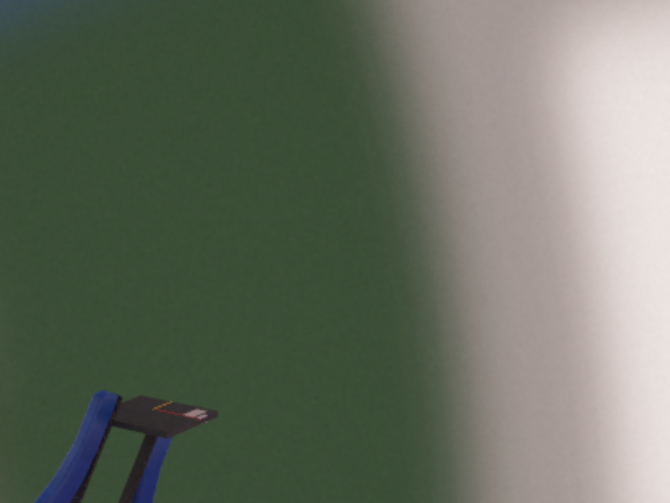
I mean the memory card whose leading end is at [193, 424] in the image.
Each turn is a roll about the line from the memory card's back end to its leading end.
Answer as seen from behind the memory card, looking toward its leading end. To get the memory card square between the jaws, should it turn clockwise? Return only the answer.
No

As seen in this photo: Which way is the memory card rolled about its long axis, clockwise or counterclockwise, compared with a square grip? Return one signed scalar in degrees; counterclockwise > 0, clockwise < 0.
26

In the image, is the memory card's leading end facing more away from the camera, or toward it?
Toward

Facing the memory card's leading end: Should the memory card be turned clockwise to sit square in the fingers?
Yes
